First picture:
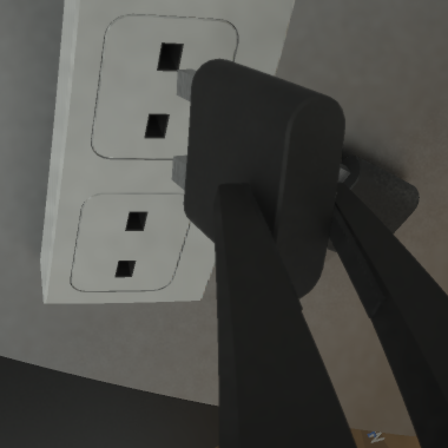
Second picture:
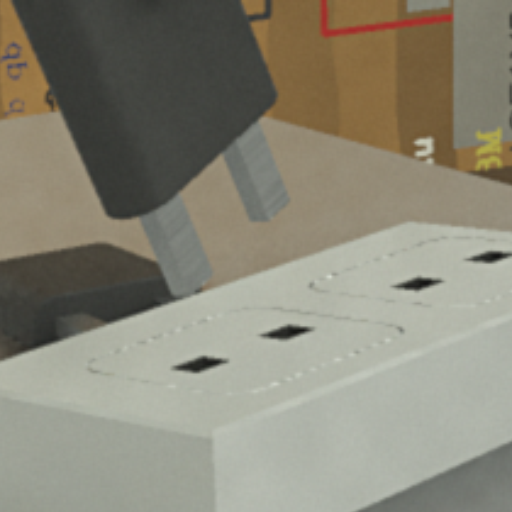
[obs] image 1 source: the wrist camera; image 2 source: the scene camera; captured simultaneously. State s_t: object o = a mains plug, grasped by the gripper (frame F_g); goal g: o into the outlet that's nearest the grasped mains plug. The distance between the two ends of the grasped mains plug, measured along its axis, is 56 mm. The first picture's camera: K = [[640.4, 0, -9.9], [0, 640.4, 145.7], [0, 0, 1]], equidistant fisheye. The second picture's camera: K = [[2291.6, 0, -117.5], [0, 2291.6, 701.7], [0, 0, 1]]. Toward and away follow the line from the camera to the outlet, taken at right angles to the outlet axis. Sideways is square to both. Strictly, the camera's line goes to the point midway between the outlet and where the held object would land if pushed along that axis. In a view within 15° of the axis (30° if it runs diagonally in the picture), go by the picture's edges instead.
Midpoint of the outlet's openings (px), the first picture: (163, 92)
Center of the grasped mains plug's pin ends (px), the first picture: (181, 124)
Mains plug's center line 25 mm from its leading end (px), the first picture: (228, 154)
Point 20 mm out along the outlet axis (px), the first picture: (181, 135)
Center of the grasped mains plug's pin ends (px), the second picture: (233, 249)
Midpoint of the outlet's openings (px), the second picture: (244, 348)
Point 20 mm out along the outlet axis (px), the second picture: (239, 227)
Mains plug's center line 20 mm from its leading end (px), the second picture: (187, 140)
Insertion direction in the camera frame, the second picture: [0.10, 0.91, 0.39]
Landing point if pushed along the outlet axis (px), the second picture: (237, 349)
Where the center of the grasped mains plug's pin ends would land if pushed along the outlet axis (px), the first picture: (166, 90)
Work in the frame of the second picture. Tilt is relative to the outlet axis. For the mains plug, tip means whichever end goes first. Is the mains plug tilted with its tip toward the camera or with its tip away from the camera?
It's tilted 10° with its tip away from the camera.
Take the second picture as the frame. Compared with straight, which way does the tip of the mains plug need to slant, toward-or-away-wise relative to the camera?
Toward the camera
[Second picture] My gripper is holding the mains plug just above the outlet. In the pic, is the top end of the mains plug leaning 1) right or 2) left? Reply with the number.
2
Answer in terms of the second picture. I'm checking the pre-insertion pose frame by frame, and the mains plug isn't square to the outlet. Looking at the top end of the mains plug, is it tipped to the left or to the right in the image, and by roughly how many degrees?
To the left, about 19°
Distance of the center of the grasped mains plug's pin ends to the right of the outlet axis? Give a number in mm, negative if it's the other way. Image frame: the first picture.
1.1
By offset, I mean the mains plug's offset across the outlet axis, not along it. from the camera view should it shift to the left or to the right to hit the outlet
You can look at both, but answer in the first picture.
to the left
